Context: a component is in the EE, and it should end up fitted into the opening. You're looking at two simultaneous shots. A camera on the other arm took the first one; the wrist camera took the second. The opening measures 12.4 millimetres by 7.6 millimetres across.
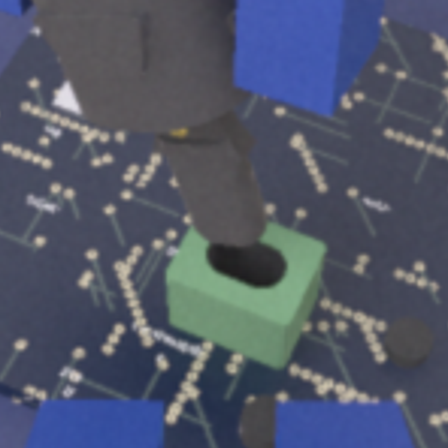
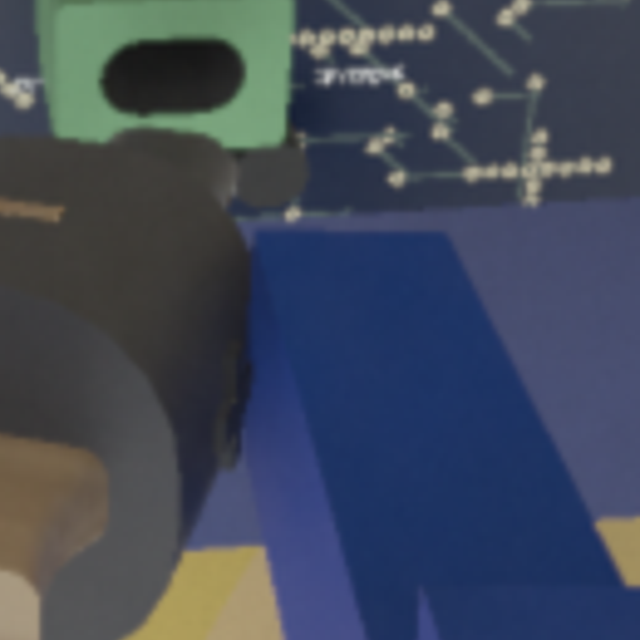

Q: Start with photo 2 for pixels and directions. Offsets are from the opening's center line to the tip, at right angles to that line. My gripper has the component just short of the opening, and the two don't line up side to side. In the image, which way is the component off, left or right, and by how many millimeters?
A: Left, 2 mm
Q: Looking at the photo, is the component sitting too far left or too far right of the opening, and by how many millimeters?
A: Too far left, 2 mm
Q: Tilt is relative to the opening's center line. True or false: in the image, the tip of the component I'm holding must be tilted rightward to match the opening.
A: False
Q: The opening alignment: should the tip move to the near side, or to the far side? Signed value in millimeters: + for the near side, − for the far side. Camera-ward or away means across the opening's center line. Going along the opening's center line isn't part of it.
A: 1
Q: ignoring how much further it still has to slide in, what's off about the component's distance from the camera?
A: it's too far
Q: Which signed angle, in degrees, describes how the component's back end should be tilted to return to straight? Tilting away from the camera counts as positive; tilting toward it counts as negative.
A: +18°
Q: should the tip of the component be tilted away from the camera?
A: no
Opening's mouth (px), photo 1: [246, 260]
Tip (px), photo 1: [233, 231]
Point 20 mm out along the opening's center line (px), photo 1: [250, 187]
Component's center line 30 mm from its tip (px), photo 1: [169, 50]
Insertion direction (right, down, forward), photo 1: [-0.02, 0.48, 0.88]
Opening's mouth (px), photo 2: [173, 77]
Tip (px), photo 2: [173, 161]
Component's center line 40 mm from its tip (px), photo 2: [11, 403]
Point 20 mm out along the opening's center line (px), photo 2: [214, 218]
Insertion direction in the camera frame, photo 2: [-0.10, -0.49, 0.87]
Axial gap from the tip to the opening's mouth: 10 mm
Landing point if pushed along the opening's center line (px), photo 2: [155, 94]
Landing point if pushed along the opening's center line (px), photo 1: [232, 265]
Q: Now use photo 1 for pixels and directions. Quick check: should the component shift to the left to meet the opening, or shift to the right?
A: It should shift to the right.
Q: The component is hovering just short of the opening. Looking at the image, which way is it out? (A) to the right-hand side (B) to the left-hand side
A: B
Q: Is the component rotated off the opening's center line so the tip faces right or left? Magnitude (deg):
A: Right, 17 degrees
